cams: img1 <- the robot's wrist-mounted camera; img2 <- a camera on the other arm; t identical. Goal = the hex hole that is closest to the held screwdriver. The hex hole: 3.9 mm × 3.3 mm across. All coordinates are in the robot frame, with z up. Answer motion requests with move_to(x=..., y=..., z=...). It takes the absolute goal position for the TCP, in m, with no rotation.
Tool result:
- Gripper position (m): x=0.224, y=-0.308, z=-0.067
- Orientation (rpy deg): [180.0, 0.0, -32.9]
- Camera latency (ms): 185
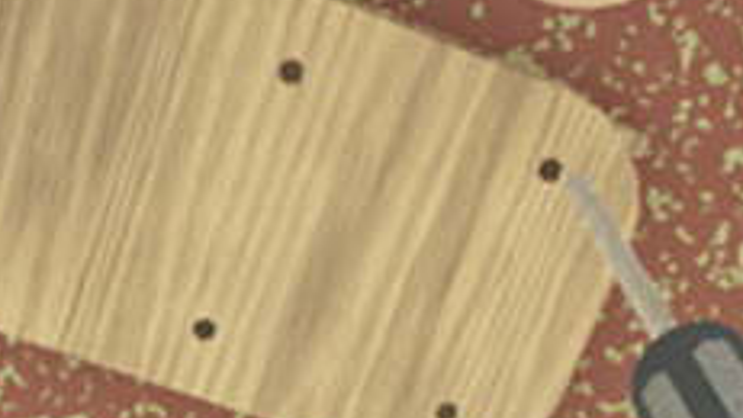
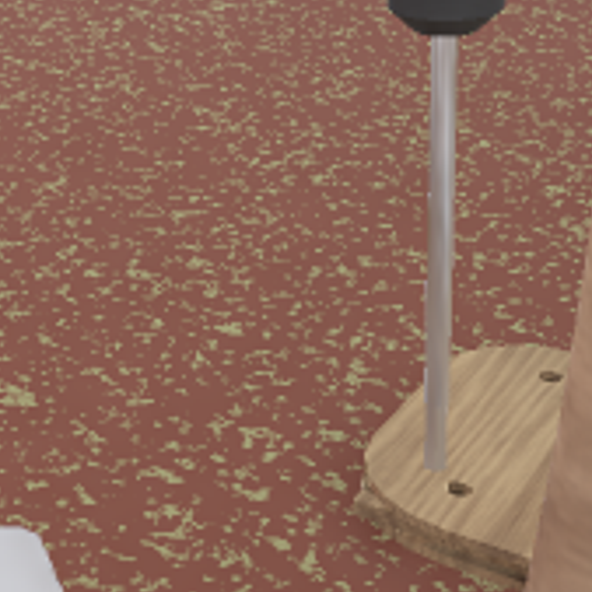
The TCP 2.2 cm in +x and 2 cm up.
move_to(x=0.246, y=-0.308, z=-0.047)

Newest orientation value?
[180.0, 0.0, -32.9]

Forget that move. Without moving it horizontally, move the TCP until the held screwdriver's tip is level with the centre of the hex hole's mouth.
move_to(x=0.224, y=-0.308, z=-0.069)
